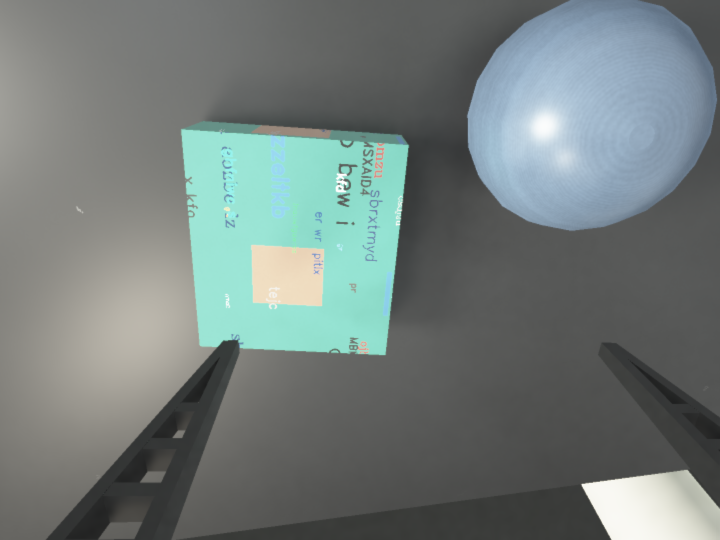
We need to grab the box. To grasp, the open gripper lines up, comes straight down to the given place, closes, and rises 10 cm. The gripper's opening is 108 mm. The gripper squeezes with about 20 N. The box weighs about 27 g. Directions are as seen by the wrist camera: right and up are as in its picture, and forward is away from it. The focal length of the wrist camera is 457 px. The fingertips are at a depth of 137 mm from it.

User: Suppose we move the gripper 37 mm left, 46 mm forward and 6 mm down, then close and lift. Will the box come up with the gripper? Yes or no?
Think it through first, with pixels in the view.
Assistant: Open fingertips: (175, 341) and (446, 343)
Their height above the table: 7 mm
Way in: clear.
Between the pads: nothing. They close 2 mm to the side of it.
Answer: No

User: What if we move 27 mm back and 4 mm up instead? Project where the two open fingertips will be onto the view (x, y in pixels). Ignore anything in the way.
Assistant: (208, 349) and (658, 352)

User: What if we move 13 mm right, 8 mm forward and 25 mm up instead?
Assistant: (286, 261) and (625, 265)

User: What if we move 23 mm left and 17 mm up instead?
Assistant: (161, 287) and (523, 291)
